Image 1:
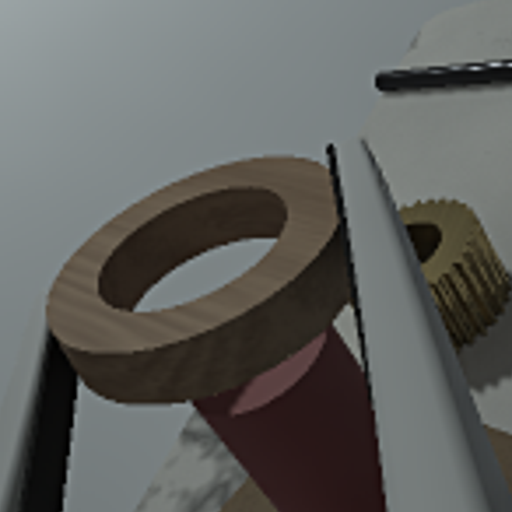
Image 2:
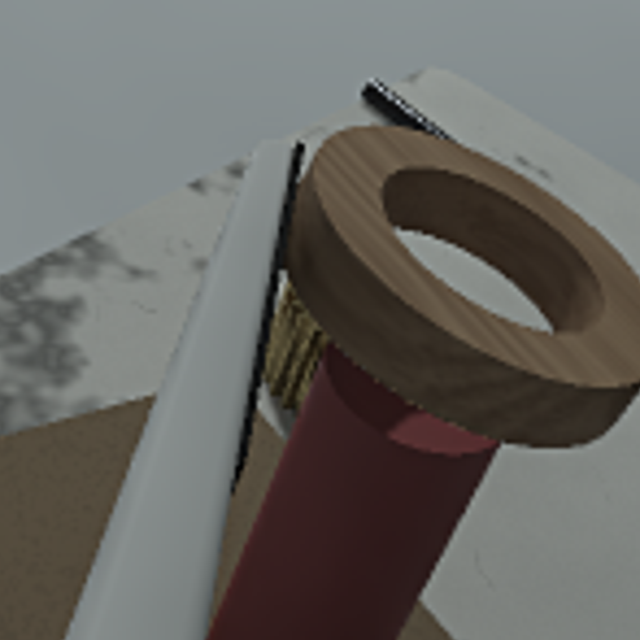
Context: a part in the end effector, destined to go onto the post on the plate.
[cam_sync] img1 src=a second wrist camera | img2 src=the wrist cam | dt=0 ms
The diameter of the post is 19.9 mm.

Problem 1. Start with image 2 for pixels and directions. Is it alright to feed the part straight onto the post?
Not yet. Swing the part's upper end 6.7 degrees left and 5.0 degrees toward the camera, pivoting on its leading end. Then slide it straight on.

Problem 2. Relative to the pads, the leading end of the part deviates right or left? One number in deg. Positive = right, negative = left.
-7.6
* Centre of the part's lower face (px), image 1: (216, 298)
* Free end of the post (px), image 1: (254, 353)
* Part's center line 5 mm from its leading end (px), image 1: (200, 265)
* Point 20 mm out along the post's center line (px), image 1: (167, 235)
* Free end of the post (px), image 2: (420, 381)
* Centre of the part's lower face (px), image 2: (455, 308)
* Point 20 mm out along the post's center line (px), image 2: (495, 221)
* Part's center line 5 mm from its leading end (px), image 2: (481, 269)
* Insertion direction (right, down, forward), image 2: [-0.36, 0.77, 0.52]
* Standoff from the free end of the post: 9 mm
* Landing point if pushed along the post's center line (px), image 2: (422, 379)
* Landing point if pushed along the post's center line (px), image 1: (255, 351)

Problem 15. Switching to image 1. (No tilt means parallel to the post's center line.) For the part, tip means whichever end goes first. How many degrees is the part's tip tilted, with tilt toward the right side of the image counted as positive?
-8.4°

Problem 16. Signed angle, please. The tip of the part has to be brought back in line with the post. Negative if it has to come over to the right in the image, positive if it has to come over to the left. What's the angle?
-8.4°
